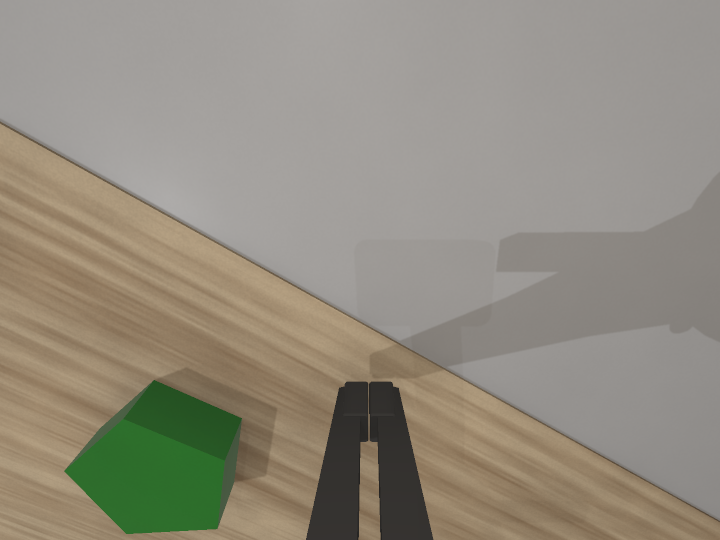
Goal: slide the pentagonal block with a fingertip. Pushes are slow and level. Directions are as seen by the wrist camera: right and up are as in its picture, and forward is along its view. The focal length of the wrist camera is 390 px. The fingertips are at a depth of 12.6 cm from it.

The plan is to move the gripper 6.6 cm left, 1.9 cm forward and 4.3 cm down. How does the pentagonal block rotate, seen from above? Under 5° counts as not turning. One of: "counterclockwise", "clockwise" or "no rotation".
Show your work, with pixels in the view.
The push goes from (368, 394) to (190, 493).
In the view, it goes mostly left.
The center of mass is at (165, 462).
The push's line passes below the center of mass.
Pushing left, below the center of mass, turns it clockwise.
Answer: clockwise
